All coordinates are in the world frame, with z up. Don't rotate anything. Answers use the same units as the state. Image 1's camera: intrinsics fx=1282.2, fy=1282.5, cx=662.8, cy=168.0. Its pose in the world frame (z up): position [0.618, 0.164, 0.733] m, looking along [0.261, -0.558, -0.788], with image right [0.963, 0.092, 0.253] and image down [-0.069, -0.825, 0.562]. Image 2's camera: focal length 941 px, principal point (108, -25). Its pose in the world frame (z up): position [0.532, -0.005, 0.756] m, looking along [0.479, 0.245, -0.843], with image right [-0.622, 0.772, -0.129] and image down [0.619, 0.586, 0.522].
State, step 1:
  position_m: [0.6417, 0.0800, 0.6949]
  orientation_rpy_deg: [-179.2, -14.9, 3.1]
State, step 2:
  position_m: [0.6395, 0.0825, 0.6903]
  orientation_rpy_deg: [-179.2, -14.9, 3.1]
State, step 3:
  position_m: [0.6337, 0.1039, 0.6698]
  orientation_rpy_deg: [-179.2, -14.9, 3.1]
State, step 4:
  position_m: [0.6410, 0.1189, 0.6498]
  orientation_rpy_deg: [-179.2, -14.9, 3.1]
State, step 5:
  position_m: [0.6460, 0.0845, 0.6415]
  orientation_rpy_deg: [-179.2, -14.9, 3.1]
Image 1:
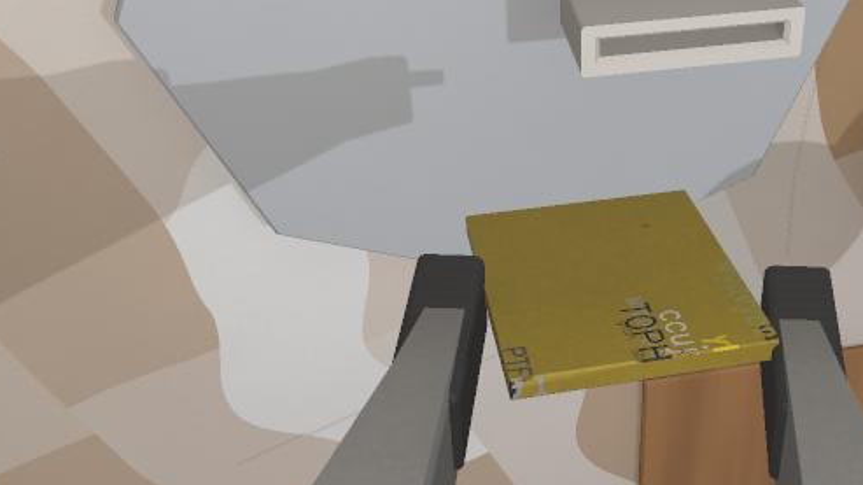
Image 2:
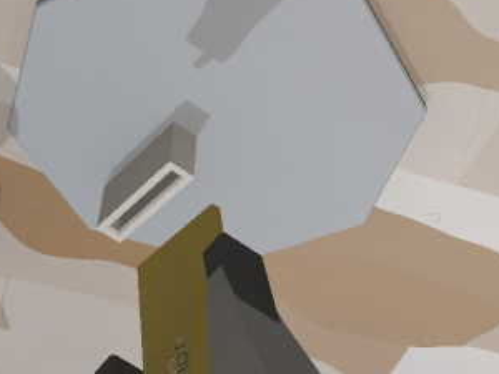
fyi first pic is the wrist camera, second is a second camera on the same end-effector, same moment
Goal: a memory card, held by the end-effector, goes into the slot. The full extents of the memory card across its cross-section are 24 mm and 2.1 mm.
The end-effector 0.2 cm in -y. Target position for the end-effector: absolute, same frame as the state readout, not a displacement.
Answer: [0.6460, 0.0825, 0.6415]

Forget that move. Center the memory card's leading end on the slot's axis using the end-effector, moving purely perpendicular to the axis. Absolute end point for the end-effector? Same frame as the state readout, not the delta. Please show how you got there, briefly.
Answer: Now at [0.6460, 0.0845, 0.6415]
Move by [0.0203, 0.0050, 0.0000]
x: 0.6460 + 0.0203 = 0.6663
y: 0.0845 + 0.0050 = 0.0895
z: 0.6415 + 0.0000 = 0.6415
So: [0.6663, 0.0895, 0.6415]
